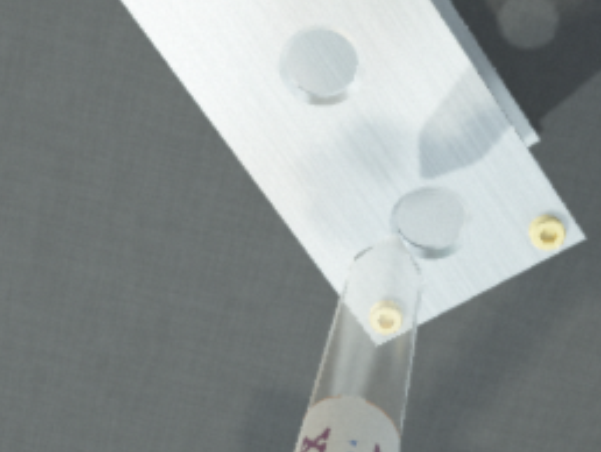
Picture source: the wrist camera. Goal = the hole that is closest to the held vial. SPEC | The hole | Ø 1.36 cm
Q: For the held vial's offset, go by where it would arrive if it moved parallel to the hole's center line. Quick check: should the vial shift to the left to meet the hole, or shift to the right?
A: It should shift to the right.
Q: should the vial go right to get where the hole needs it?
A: yes
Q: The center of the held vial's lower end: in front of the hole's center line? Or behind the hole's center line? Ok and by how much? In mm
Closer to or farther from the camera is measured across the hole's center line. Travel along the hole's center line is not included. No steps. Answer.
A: 4 mm in front
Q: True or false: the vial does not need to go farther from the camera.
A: False
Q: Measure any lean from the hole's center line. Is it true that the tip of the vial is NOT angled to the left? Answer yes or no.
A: yes
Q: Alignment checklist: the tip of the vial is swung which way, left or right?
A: right
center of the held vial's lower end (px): [393, 242]
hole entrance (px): [431, 223]
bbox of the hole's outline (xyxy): [396, 192, 466, 253]
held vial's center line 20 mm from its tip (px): [378, 309]
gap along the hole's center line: 12 mm
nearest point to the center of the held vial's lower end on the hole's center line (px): [437, 259]
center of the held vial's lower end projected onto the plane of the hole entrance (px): [389, 207]
